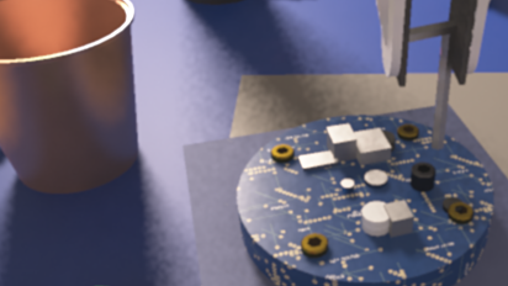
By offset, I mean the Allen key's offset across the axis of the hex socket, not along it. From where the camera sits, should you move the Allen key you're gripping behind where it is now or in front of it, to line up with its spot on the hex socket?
In front

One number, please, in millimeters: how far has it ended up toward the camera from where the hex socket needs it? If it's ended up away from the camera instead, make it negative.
-7 mm

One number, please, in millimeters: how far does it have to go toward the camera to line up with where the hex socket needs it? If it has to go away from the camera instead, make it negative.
+7 mm

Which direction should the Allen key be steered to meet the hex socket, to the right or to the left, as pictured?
It should be steered to the left.

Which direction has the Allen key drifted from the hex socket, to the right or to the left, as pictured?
It has drifted to the right.

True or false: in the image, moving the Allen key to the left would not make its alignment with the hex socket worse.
True
